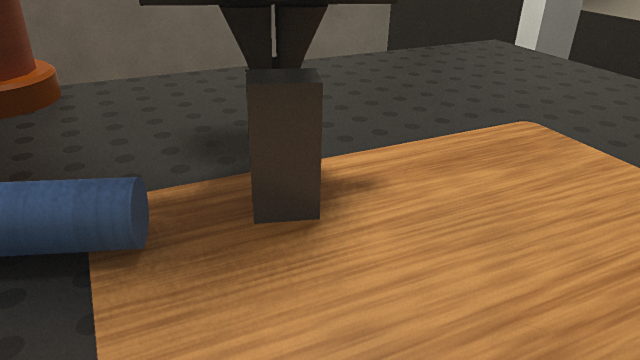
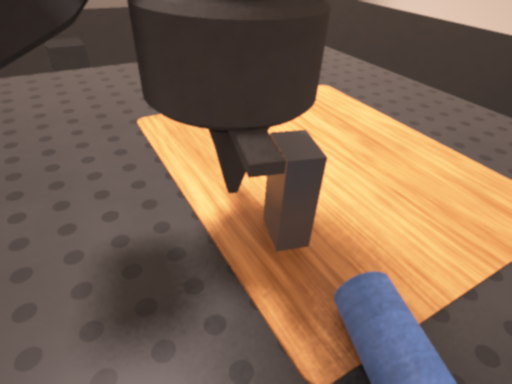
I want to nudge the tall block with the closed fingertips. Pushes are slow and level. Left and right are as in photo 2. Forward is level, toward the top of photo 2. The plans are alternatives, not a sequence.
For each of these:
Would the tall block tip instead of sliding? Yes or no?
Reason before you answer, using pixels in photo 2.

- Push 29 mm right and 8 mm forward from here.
Center of mass: [290, 192]
Path: [230, 186] to [282, 180]
The push is 43 mm up, and the edge of the base is 11 mm past the center of mass.
Tipping takes table friction over about 0.3, and most tables have more.
Answer: Yes

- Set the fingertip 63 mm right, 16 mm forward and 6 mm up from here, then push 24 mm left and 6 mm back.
Center of mass: [290, 192]
Path: [341, 165] to [302, 169]
The push is 49 mm up, and the edge of the base is 11 mm past the center of mass.
Tipping takes table friction over about 0.2, and most tables have more.
Answer: Yes
